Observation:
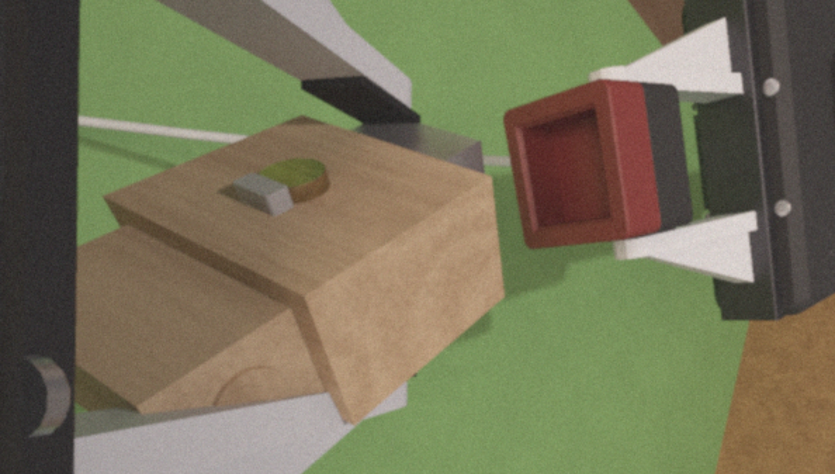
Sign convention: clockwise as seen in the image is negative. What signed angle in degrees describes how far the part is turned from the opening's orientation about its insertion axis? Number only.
-25.5
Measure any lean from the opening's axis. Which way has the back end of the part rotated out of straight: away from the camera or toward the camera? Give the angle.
Toward the camera, 4.5°
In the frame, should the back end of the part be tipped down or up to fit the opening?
up
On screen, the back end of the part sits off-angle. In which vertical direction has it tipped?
Down
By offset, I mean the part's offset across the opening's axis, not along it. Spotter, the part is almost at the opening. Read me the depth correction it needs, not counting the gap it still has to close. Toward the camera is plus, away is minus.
+1 mm
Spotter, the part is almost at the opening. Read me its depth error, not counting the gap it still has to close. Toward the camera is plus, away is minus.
-1 mm
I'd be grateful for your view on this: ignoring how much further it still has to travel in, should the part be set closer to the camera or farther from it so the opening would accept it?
closer
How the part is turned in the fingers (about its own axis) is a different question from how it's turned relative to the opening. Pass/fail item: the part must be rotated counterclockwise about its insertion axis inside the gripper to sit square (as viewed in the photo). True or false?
True
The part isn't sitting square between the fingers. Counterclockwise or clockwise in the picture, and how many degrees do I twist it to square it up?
Counterclockwise, 24.0°
